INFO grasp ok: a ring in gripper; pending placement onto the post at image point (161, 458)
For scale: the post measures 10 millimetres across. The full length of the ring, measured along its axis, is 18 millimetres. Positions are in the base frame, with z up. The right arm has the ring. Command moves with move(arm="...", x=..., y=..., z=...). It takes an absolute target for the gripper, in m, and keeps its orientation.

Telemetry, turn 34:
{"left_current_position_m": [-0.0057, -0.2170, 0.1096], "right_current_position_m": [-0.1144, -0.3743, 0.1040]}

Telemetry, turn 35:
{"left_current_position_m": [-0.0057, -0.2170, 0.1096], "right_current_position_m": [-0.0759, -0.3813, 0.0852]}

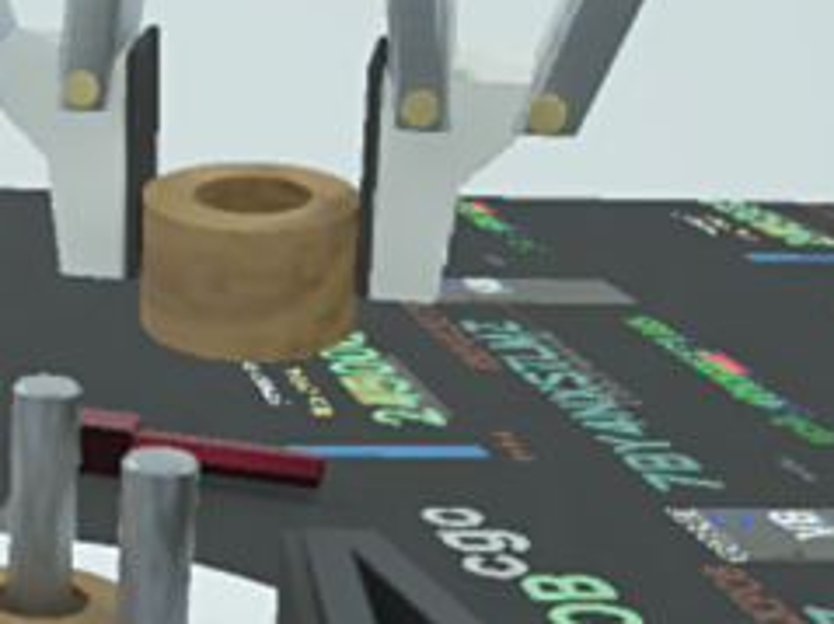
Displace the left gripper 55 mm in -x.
move(arm="left", x=-0.0607, y=-0.2170, z=0.1096)
